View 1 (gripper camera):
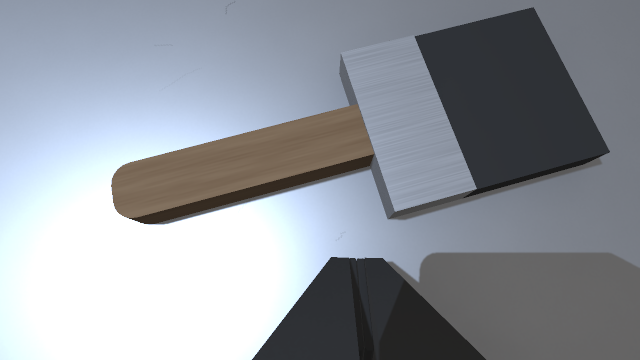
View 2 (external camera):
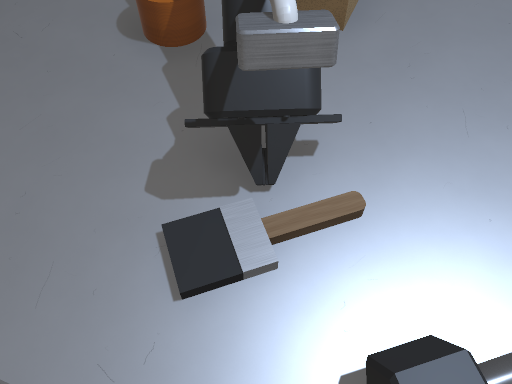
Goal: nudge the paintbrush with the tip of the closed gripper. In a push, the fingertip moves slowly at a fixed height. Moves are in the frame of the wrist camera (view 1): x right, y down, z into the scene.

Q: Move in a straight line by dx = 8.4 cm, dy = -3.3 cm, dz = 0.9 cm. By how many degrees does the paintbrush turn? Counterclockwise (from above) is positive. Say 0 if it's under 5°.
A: 0

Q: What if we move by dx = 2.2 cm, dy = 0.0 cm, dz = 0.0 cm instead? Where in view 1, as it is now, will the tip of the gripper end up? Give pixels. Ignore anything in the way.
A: [427, 270]
